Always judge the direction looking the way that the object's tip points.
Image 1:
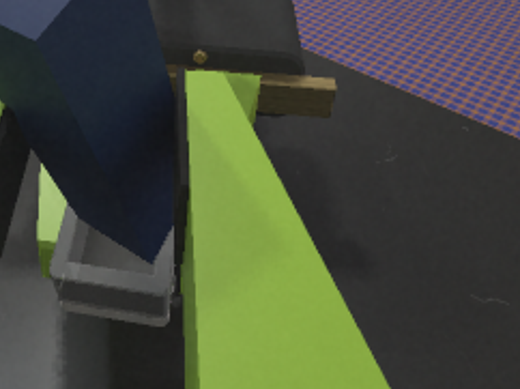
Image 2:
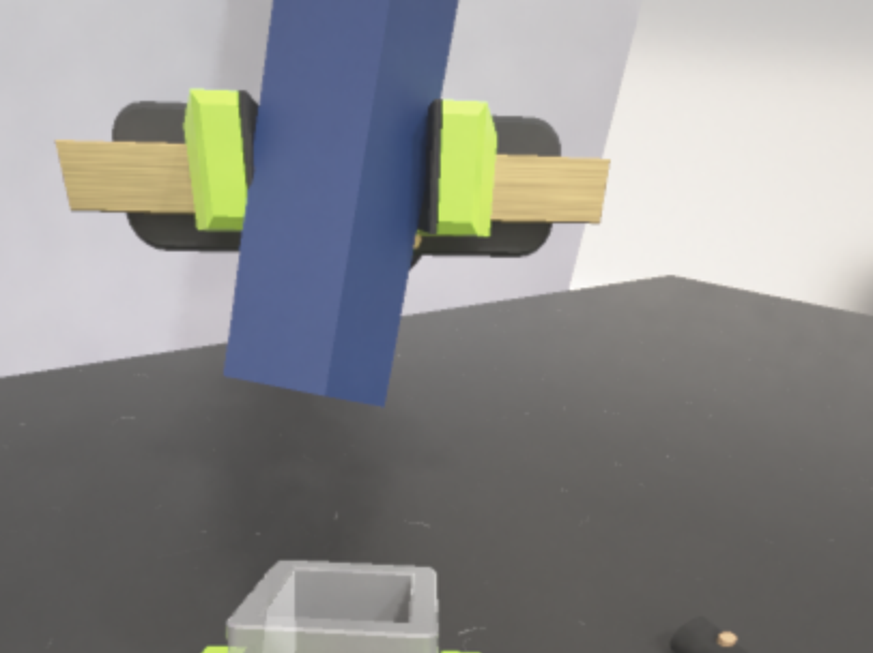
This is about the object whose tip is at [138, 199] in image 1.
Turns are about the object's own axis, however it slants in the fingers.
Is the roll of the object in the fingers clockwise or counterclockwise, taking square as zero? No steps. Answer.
clockwise
